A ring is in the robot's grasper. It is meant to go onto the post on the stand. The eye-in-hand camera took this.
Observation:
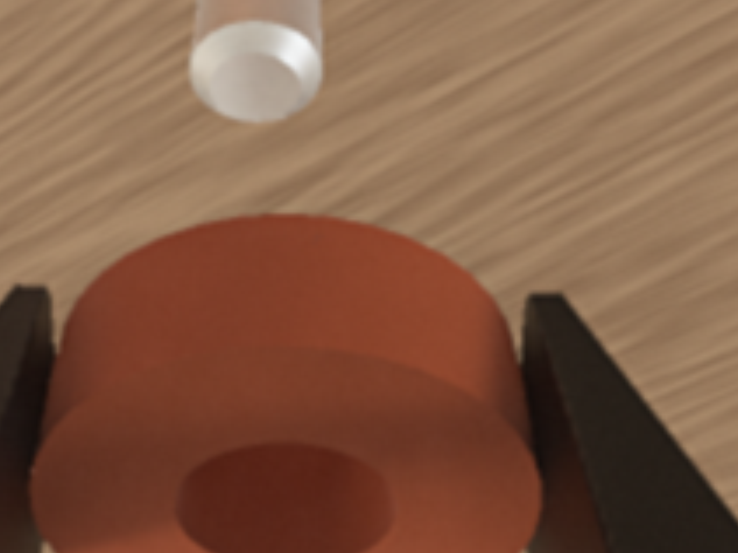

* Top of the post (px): (254, 87)
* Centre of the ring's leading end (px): (286, 369)
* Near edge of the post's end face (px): (255, 52)
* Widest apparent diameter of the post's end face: 91 px
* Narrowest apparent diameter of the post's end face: 68 px
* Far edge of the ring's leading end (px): (280, 501)
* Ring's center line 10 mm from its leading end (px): (285, 502)
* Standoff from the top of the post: 24.5 mm
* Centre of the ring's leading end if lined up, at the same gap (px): (243, 319)
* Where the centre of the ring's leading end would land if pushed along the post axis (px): (289, 134)
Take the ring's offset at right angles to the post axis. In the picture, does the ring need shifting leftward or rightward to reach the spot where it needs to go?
It needs shifting leftward.
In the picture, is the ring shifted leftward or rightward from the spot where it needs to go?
It's shifted rightward.
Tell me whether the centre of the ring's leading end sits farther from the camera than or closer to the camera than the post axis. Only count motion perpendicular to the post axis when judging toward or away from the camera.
Farther
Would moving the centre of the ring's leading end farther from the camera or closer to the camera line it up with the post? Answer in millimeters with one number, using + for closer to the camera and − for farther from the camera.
5.9
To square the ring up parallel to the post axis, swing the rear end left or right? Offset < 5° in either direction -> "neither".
neither
